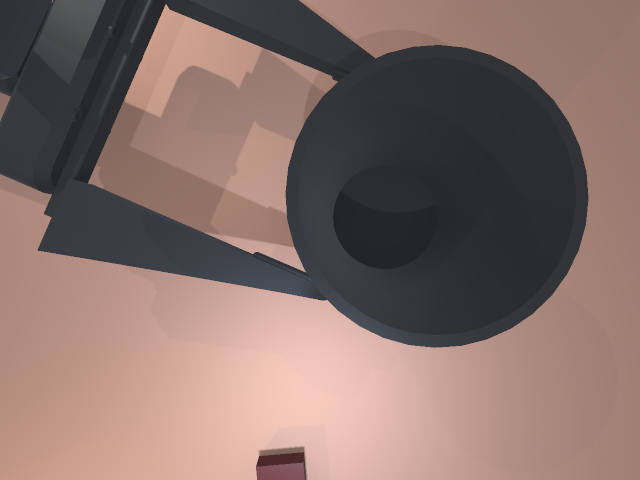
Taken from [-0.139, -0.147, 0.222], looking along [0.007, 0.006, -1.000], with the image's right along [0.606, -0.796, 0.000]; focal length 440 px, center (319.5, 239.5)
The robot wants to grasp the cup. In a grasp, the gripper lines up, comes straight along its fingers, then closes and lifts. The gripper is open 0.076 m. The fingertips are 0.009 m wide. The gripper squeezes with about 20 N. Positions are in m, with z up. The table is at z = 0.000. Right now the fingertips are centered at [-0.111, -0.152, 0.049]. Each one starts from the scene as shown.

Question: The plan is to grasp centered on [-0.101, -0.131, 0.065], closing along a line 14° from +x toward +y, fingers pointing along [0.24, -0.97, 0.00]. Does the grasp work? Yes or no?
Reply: No

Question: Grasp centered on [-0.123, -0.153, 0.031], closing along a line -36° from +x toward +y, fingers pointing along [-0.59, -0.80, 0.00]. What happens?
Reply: A finger hits the cup on the way in.
